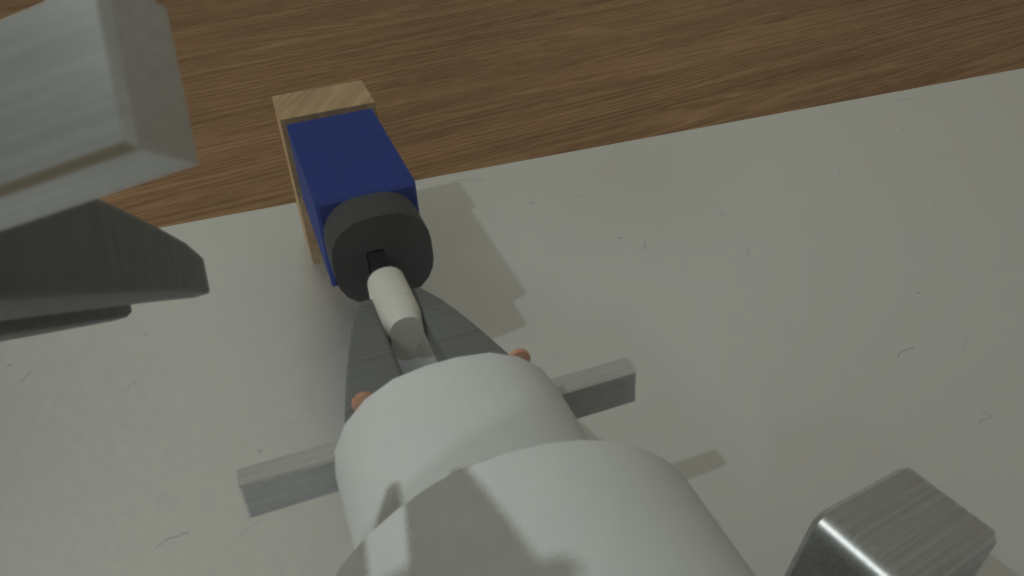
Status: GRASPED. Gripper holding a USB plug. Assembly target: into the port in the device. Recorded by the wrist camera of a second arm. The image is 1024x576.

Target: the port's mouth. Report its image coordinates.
(378, 268)
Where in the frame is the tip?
(378, 269)
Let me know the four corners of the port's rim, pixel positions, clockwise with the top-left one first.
(365, 252), (383, 248), (390, 284), (372, 288)
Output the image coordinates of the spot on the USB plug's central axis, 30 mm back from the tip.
(402, 326)
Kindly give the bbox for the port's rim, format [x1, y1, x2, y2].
[365, 248, 390, 288]
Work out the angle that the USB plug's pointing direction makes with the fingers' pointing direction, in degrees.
0.0°
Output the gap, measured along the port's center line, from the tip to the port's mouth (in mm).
0.2 mm
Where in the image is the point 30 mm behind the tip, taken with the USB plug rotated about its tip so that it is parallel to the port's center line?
(402, 326)
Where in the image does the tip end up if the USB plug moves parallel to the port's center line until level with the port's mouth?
(377, 268)
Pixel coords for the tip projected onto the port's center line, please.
(378, 269)
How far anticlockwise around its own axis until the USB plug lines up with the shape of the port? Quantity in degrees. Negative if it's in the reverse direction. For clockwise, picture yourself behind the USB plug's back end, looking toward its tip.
0.0
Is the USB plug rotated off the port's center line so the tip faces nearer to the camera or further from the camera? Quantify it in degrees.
0.0°
